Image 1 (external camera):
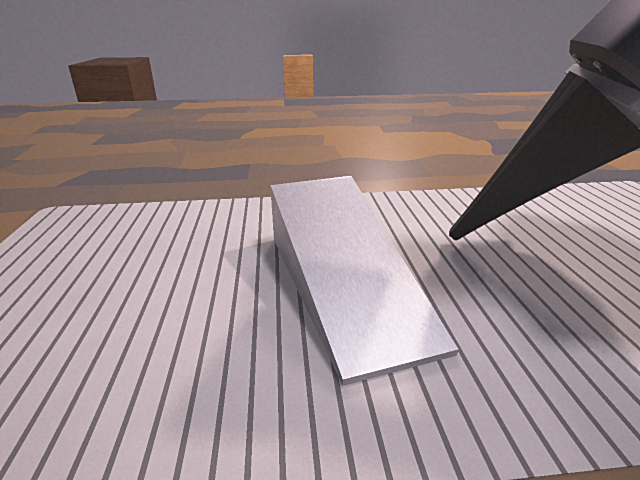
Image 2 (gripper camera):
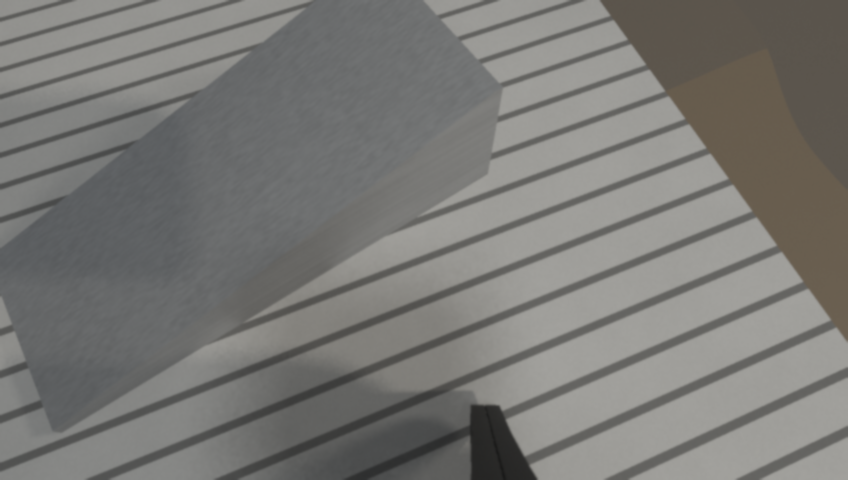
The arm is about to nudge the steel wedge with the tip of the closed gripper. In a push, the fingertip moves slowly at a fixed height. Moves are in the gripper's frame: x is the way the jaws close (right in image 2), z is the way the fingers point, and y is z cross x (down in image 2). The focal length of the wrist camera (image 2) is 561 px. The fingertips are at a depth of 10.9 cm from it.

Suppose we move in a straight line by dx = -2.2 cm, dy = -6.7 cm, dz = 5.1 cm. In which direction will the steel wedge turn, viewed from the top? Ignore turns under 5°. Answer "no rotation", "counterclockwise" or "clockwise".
counterclockwise

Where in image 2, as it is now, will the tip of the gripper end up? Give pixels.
(385, 71)

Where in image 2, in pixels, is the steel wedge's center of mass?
(294, 162)
